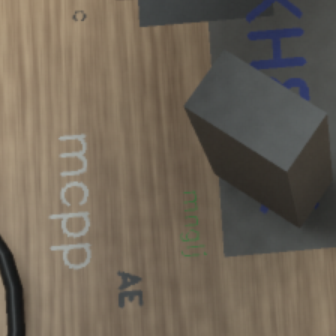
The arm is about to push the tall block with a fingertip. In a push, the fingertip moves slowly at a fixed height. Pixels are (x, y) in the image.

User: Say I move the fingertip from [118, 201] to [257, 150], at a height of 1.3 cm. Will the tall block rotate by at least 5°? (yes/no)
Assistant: yes
